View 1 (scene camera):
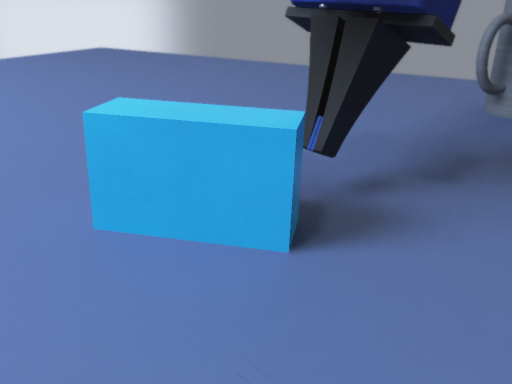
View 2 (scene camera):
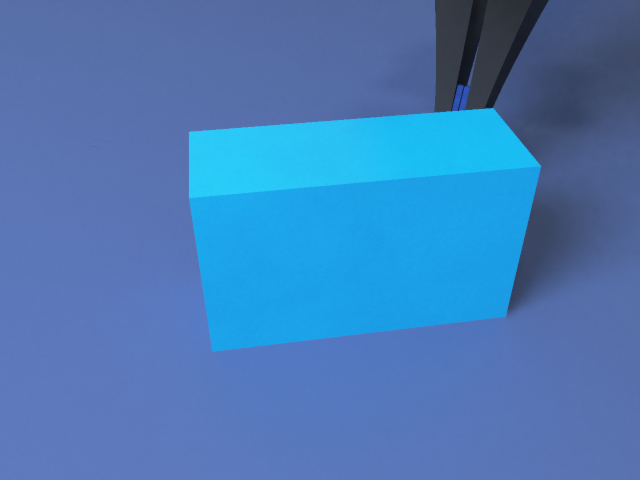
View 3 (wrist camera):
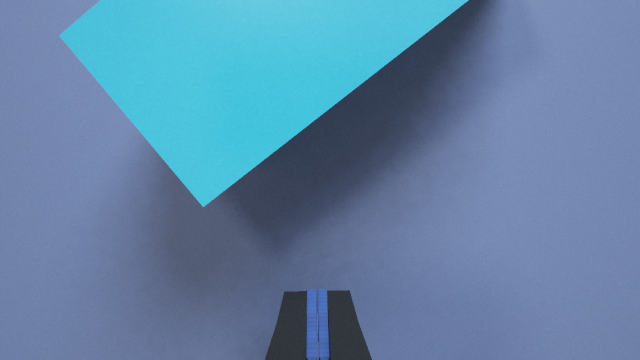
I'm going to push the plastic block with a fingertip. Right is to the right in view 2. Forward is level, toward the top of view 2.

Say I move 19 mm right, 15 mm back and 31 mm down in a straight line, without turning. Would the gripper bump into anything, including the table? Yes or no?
Yes
